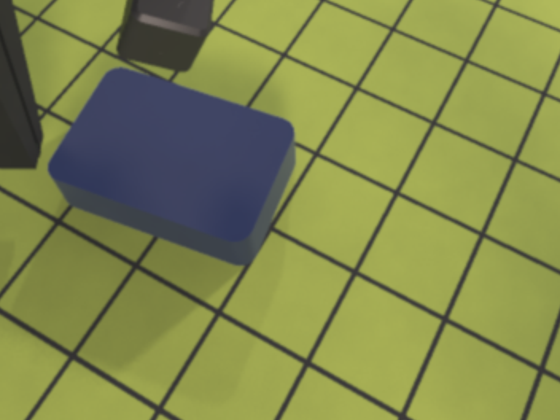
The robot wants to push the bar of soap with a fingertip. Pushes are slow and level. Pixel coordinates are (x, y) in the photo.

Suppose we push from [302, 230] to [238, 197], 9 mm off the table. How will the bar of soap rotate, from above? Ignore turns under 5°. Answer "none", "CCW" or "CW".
none
